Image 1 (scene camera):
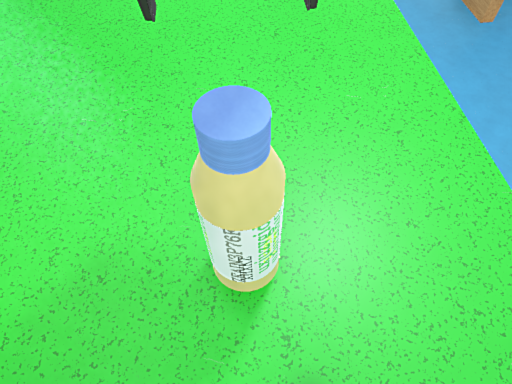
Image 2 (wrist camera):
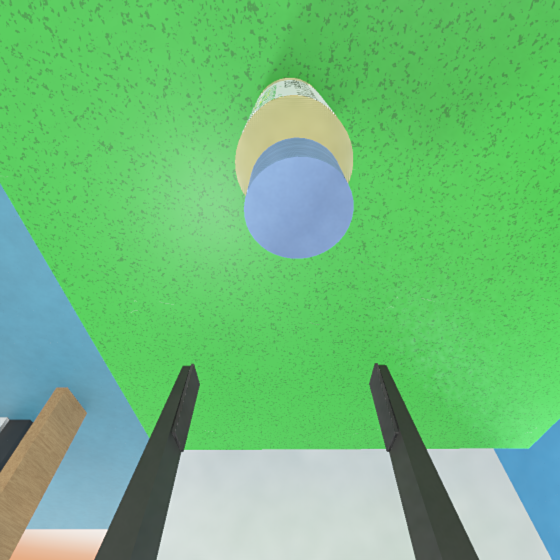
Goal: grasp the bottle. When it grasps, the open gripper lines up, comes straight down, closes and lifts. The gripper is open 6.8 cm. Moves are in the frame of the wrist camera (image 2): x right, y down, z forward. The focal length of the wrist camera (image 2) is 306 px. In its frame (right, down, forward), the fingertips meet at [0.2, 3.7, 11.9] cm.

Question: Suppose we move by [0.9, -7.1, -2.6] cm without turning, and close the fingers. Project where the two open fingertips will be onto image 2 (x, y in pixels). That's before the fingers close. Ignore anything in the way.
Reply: [202, 167] and [424, 164]

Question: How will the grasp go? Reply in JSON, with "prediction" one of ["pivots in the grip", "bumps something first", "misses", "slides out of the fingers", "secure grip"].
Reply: {"prediction": "secure grip"}
